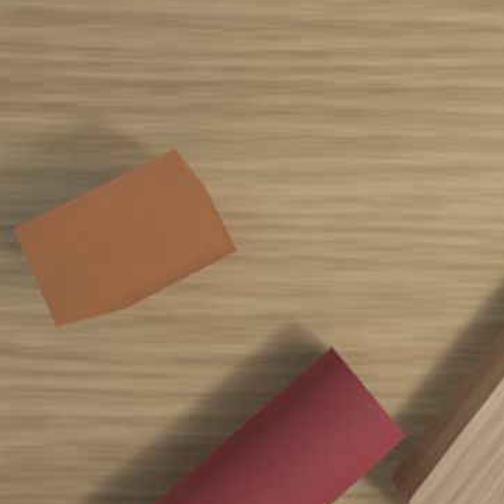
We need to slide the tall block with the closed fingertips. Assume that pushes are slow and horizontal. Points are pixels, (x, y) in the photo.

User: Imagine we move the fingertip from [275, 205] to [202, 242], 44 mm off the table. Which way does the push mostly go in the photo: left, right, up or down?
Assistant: left

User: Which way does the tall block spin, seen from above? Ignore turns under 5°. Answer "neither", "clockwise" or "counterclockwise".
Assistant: clockwise
